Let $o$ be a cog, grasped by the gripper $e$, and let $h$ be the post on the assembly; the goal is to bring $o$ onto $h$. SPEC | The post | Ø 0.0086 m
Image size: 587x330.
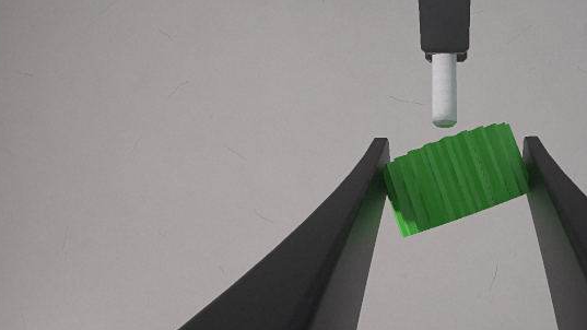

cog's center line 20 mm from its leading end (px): (465, 205)
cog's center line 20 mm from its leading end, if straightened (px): (445, 208)
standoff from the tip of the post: 8.2 mm
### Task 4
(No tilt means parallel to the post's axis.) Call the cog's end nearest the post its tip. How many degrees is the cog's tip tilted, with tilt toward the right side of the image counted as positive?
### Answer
-19°
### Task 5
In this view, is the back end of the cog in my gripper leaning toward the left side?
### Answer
No
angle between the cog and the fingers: 59 degrees
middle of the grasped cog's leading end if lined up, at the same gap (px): (444, 149)
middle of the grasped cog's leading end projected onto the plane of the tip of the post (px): (445, 126)
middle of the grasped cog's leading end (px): (445, 149)
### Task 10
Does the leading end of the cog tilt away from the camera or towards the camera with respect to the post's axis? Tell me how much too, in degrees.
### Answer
away, 1 degree
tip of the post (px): (444, 126)
